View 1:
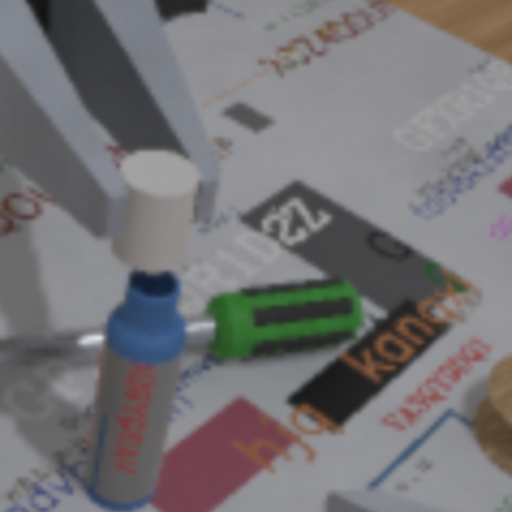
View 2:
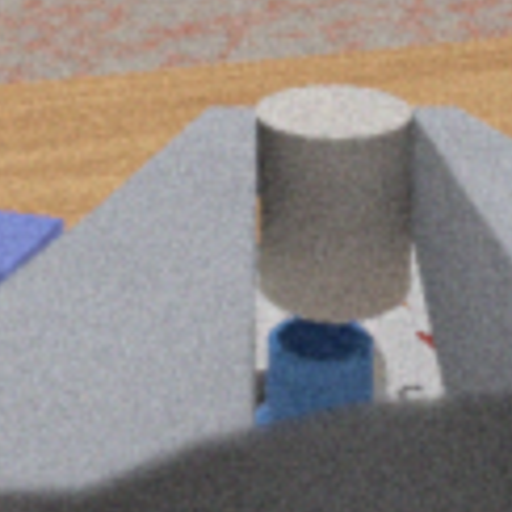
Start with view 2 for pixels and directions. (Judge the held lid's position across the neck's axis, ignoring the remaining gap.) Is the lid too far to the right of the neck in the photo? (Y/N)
Y
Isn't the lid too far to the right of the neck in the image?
Yes
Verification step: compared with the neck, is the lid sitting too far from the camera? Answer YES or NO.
NO
